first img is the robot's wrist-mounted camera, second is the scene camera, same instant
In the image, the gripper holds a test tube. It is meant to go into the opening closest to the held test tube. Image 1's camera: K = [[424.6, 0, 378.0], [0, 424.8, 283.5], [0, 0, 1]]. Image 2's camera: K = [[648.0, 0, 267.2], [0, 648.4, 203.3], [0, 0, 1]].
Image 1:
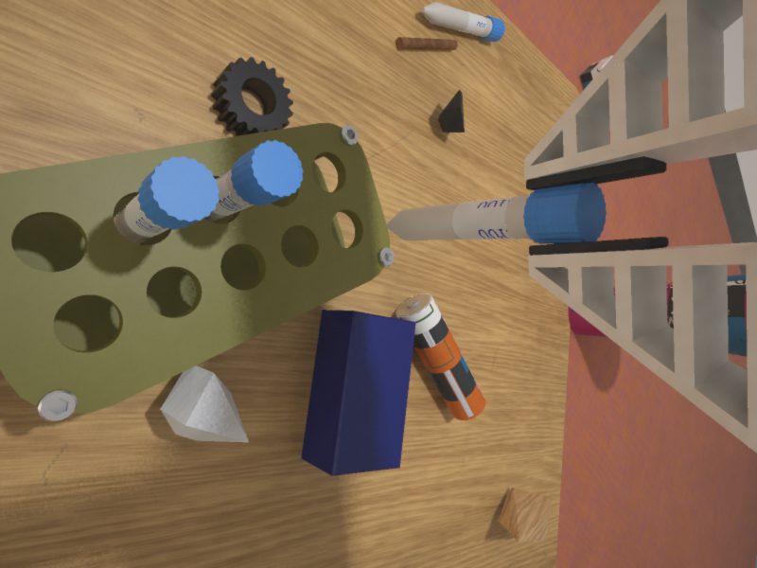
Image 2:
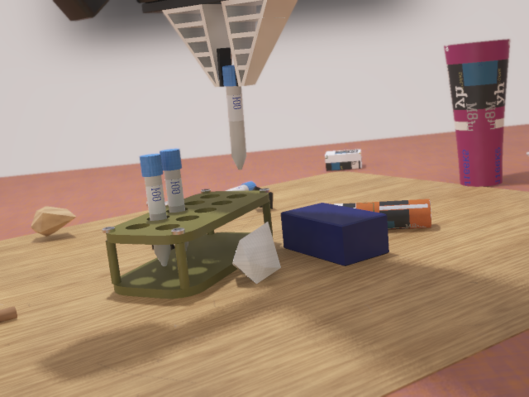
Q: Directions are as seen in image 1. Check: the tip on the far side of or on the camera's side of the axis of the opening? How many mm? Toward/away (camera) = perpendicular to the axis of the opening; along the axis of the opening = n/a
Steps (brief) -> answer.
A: Image 1: tip at (389, 225), opening at (347, 228)
Image 2: tip at (240, 169), opening at (236, 196)
Let g be the gap along the axis, d the offset away from image 1's camera, and s the offset downward in image 1
s ≈ 1.9 mm
In image 1 it looks 12.9 mm out along the axis: 0.6 g + 0.8 d - 0.01 s = 12.9
In image 2 it looks 16.3 mm out along the axis: 0.98 g + 0.15 d - 0.1 s = 16.3
Solving: g = 16.2 mm, d = 4.0 mm
So: Far side, 4.0 mm
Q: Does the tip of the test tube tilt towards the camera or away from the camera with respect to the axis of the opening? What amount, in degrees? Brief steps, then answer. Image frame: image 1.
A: Tip at (389, 225)
50 mm back along its center line: (531, 216)
If it were straight, that would be at (538, 194)
The difference has a component of 9.5 px towards the camera
At about 2.41 px/mm, that's 9.5 / 2.41 = 3.9 mm
Its tail end leans asin(3.9 / 50) = 4° that way, so its tip points away from the camera
So: Away, 4°
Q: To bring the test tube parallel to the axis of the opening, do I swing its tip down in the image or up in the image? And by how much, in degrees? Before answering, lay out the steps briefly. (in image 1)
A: Tip at (389, 225)
50 mm back along its center line: (531, 216)
If it were straight, that would be at (538, 194)
The difference has a component of 19.5 px down in the image
At about 4.6 px/mm, that's 19.5 / 4.6 = 4.2 mm
Its tail end leans asin(4.2 / 50) = 5° that way, so its tip points up in the image
So: Down, 5°
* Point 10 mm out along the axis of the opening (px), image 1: (366, 224)
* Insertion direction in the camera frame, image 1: [-0.64, 0.03, 0.77]
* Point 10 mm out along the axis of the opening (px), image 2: (235, 180)
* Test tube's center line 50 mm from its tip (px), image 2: (233, 88)
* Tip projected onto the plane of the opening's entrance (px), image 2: (242, 194)
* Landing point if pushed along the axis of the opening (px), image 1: (358, 232)
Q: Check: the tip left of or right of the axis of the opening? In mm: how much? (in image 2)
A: Right, 3.9 mm
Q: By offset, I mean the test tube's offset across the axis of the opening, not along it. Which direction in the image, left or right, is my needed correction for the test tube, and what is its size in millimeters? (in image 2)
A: Left, 3.9 mm
